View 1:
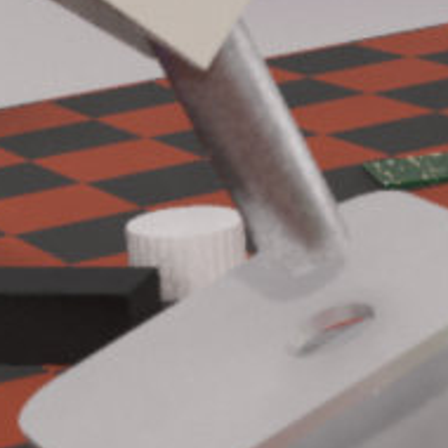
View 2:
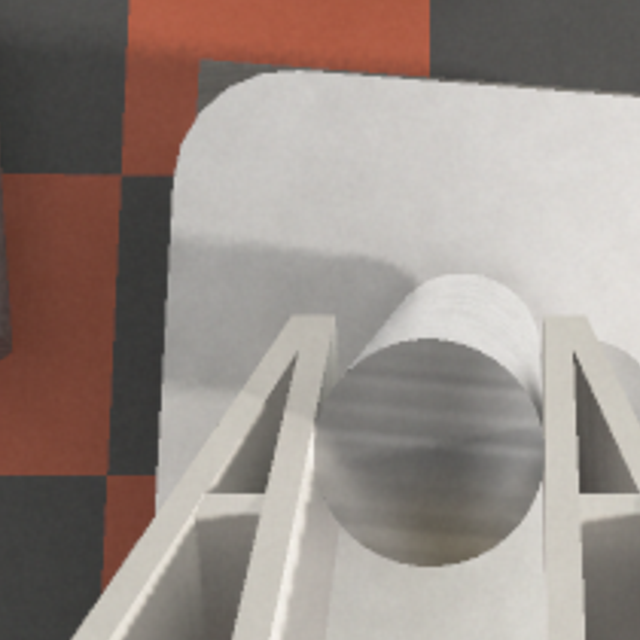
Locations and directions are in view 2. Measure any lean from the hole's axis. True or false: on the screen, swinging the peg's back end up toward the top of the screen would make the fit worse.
False
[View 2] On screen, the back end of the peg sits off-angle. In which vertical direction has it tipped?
Down
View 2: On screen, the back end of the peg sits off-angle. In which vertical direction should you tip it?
Up
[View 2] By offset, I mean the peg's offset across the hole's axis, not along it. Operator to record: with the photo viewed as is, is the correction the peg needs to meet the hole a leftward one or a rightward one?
Rightward
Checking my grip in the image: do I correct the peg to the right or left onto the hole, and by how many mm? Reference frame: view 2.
Right, 14.0 mm
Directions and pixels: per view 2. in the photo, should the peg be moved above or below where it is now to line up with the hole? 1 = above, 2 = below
2
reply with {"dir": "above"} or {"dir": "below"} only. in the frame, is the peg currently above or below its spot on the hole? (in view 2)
{"dir": "above"}
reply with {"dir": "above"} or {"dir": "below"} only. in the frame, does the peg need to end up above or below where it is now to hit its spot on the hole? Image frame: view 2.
{"dir": "below"}
